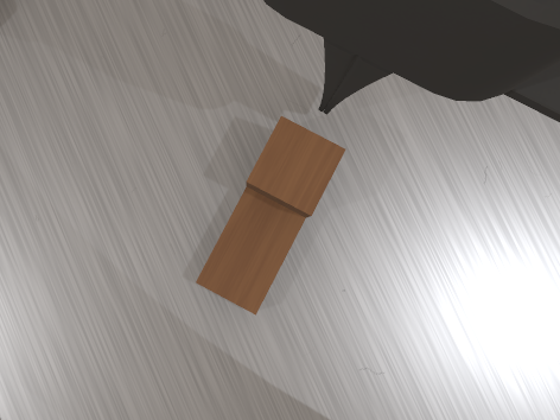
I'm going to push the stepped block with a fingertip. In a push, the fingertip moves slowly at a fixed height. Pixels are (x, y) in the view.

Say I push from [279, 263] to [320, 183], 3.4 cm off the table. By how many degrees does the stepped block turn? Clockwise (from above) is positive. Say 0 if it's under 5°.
-26
